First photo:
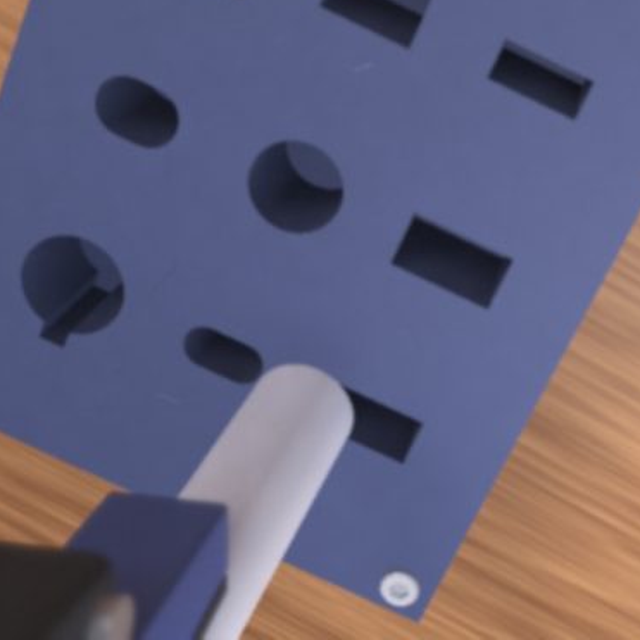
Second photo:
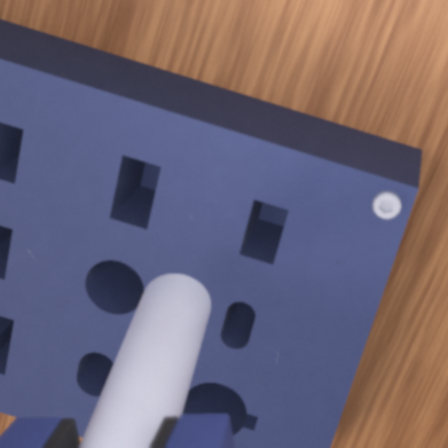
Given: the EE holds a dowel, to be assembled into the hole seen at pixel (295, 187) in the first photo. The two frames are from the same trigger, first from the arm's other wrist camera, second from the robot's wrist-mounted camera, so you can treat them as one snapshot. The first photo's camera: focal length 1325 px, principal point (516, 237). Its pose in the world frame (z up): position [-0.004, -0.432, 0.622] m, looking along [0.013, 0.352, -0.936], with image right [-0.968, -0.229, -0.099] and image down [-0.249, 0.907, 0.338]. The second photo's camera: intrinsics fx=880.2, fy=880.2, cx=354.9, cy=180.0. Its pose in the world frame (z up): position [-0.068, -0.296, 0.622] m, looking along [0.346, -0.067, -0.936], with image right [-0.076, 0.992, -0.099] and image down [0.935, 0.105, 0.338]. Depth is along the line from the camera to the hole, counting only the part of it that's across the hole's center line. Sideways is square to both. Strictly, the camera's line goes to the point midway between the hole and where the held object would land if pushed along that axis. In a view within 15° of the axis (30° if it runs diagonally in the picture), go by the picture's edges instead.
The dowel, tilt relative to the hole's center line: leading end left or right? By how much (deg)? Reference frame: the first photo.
right, 5°
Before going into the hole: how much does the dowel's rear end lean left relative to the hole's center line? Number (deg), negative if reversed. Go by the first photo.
5
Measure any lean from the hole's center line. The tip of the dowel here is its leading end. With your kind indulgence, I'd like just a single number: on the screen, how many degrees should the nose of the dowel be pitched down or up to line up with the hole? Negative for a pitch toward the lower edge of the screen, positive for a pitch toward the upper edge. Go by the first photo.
-5°
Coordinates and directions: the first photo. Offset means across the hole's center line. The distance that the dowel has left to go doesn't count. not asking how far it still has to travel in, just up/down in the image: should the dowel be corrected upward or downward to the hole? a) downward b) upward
b
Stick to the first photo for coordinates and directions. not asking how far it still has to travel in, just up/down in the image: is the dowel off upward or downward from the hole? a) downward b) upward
a
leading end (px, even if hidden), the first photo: (306, 404)
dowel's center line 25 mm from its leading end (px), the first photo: (237, 515)
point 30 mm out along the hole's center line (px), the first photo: (233, 261)
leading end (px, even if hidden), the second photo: (178, 299)
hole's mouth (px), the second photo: (114, 287)
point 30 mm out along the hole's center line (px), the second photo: (62, 354)
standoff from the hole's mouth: 21.9 mm
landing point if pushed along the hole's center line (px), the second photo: (205, 255)
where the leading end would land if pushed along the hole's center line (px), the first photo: (342, 337)
